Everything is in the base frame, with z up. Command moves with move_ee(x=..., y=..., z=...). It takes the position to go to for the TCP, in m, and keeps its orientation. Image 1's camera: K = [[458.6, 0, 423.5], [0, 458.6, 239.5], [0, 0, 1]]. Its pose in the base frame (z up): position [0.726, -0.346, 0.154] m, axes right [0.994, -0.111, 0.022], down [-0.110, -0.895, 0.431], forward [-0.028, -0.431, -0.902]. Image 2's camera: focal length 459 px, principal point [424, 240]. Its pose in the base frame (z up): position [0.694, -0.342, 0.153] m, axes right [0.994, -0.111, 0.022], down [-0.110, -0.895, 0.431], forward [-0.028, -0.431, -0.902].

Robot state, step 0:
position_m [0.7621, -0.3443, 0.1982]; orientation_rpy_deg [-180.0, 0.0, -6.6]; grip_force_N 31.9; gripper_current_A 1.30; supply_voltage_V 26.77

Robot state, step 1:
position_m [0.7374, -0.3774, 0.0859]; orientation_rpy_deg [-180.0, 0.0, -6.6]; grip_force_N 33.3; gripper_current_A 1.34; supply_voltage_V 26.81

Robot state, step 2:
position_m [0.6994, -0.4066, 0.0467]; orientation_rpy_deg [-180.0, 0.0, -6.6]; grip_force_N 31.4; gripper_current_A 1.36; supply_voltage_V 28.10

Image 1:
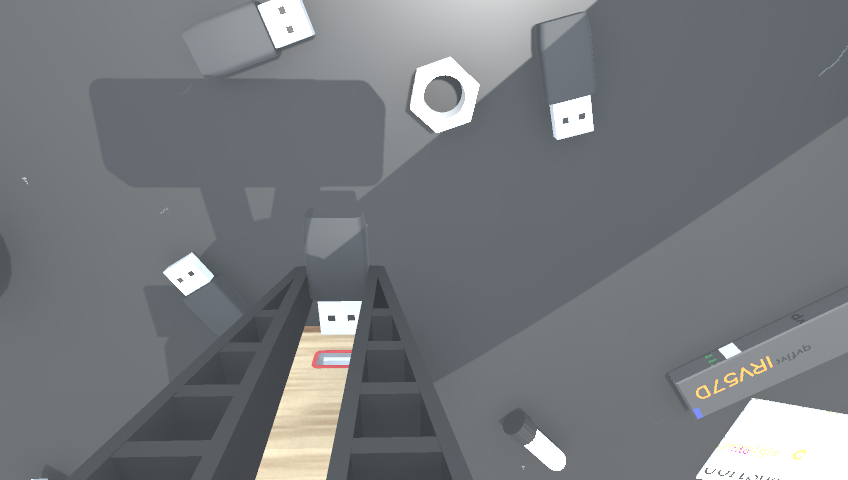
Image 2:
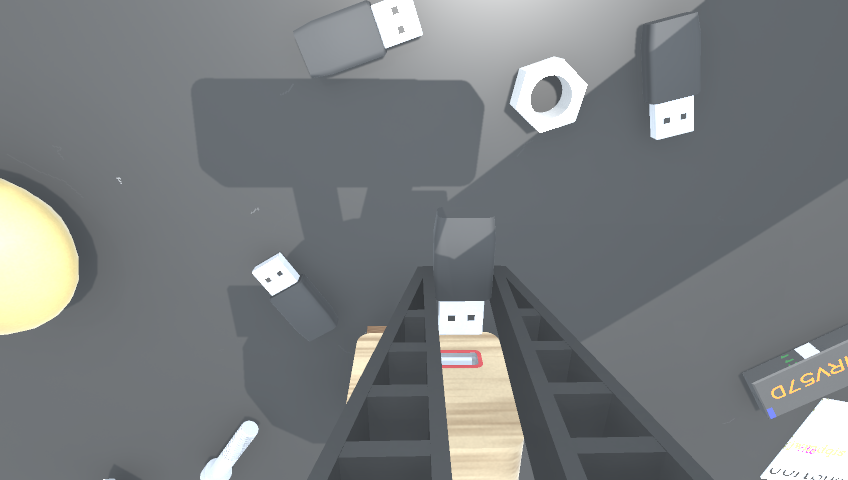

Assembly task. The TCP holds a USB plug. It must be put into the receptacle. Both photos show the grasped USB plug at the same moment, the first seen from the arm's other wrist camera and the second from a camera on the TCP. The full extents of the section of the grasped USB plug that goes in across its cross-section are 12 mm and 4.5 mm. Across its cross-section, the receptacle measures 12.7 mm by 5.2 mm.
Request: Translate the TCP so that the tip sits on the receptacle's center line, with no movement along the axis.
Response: move_ee(x=0.6982, y=-0.4065, z=0.0497)
